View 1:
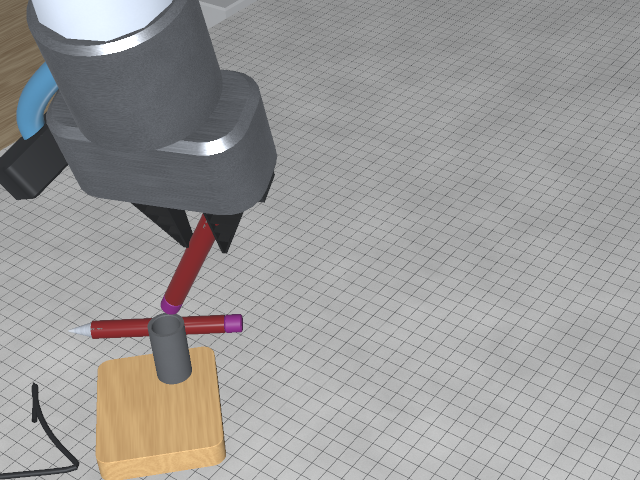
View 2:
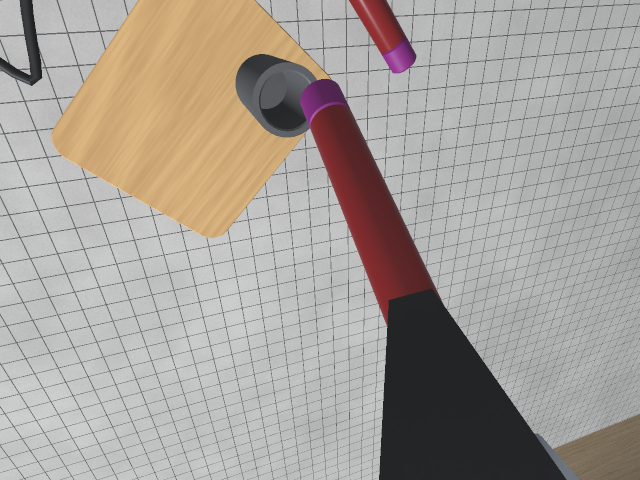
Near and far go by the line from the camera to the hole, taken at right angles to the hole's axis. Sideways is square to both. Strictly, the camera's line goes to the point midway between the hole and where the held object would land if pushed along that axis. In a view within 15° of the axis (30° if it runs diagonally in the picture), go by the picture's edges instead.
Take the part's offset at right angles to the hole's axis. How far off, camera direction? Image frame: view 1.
7.0 mm too far from the camera.
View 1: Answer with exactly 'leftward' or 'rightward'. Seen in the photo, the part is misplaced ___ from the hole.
rightward
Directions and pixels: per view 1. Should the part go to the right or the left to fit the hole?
It should go to the left.
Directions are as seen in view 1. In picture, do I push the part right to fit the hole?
No
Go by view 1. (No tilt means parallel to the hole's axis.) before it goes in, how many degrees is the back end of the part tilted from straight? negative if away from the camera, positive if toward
+24°
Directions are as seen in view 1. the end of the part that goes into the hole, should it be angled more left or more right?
right
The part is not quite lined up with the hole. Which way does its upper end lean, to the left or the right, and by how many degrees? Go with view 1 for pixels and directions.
To the right, 18°
